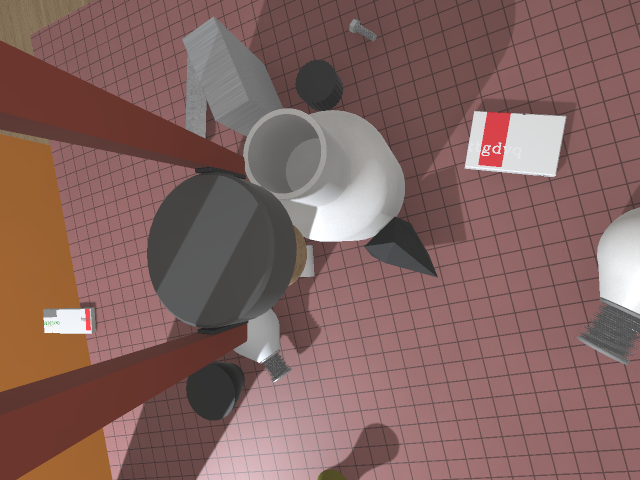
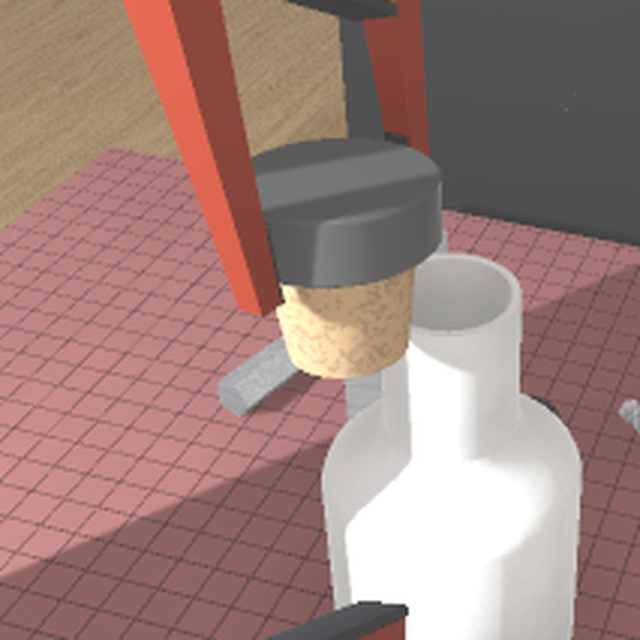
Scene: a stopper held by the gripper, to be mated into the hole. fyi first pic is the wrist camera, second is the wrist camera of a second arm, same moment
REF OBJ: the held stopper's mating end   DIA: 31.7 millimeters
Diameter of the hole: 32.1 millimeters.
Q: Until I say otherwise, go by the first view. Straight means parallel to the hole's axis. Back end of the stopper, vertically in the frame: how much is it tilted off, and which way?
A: 3°, up
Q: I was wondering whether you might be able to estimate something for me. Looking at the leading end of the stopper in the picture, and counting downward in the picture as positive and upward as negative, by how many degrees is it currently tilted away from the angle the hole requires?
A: +3°
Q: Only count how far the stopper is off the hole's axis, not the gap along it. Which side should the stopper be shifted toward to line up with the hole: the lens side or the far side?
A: the far side
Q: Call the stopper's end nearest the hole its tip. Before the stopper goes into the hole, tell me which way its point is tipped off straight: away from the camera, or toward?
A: Toward
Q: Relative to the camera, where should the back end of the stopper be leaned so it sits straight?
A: Toward the camera
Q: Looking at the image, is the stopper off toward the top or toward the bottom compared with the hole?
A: It's off toward the bottom of the image.
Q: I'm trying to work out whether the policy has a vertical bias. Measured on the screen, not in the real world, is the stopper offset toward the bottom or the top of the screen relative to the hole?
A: Bottom
